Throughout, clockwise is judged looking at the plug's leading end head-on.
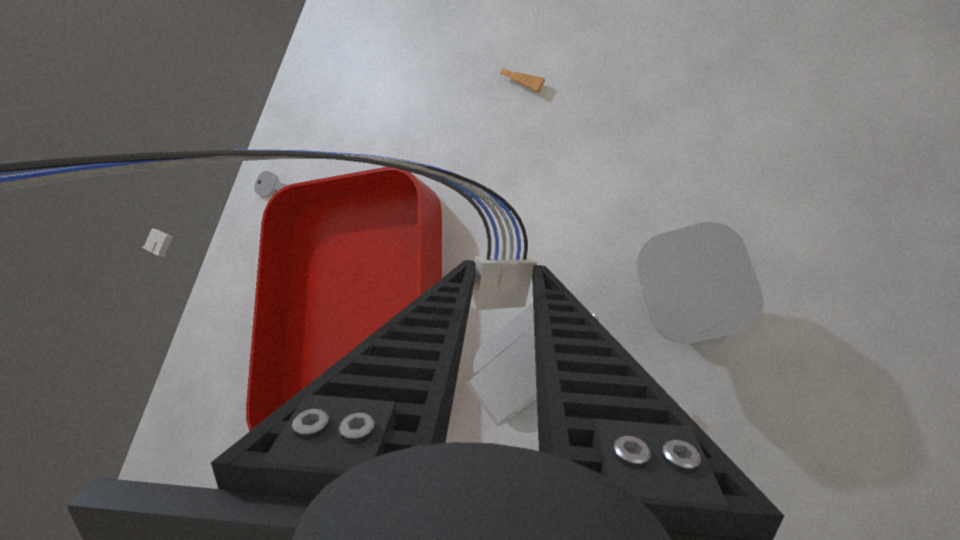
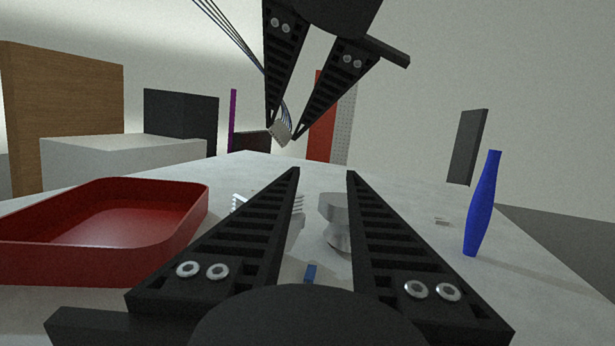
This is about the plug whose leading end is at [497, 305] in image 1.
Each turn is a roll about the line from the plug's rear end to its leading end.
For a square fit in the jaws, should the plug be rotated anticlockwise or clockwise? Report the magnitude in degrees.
29° anticlockwise
